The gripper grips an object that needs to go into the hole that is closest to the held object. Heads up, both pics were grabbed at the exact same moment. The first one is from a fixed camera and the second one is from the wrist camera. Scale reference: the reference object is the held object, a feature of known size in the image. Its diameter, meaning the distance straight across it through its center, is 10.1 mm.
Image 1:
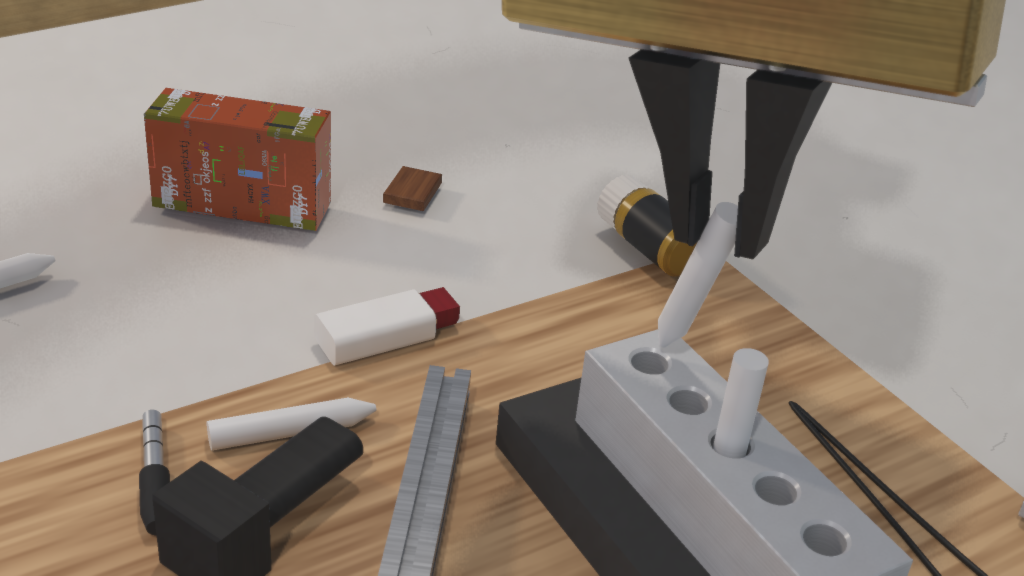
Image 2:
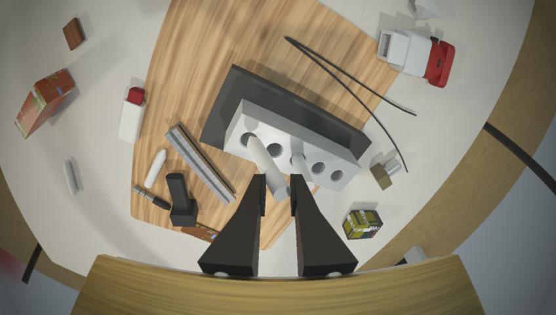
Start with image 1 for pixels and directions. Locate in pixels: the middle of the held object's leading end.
(662, 344)
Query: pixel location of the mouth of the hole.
(650, 360)
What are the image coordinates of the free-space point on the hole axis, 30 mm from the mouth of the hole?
(663, 284)
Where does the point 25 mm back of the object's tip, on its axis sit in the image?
(690, 291)
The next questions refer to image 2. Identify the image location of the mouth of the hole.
(248, 140)
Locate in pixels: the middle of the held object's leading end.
(250, 137)
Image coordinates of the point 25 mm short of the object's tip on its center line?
(261, 157)
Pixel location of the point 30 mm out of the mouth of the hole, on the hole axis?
(249, 165)
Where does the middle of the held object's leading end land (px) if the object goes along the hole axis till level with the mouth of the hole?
(250, 134)
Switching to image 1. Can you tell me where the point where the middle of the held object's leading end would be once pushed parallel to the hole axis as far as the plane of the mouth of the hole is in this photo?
(660, 355)
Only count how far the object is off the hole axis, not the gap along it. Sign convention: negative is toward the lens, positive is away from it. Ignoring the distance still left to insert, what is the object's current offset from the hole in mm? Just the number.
3.8
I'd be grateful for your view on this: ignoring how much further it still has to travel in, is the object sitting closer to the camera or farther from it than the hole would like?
farther
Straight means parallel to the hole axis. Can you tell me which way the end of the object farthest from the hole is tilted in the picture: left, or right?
Right
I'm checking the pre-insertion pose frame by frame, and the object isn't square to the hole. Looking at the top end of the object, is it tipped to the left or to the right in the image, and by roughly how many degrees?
To the right, about 13°
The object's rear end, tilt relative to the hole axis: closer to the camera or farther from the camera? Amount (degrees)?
6° closer
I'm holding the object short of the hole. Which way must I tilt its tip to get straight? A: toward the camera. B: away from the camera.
A
